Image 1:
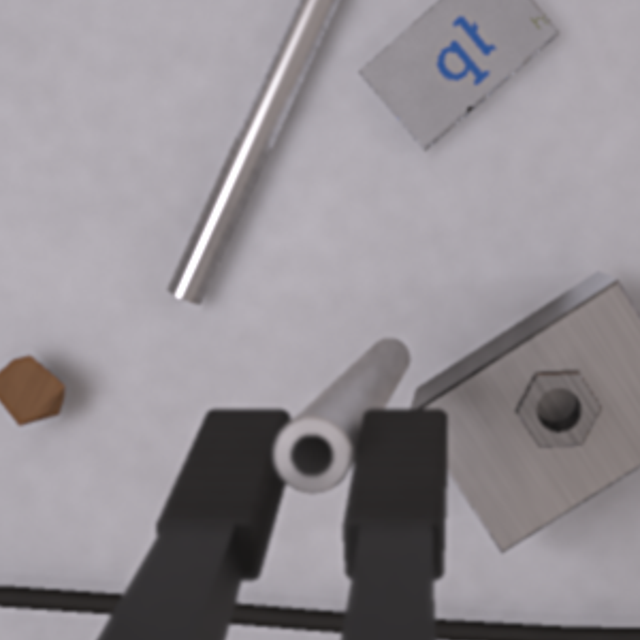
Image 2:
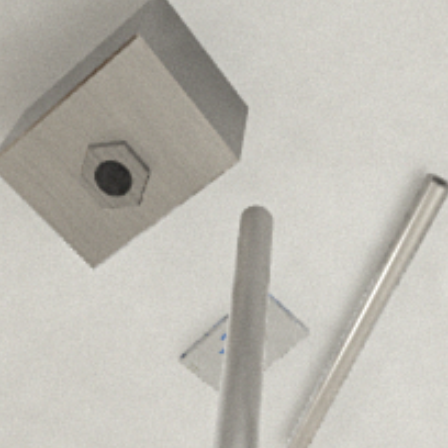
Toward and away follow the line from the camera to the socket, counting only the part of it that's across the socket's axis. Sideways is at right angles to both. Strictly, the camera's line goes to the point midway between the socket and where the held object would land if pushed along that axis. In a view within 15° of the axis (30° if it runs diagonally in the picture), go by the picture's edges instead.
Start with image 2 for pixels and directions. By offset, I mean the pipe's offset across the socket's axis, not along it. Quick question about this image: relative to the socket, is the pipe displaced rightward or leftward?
It's displaced rightward.
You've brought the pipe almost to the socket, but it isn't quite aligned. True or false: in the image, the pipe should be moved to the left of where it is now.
True
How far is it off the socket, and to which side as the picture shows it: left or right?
37 mm to the right
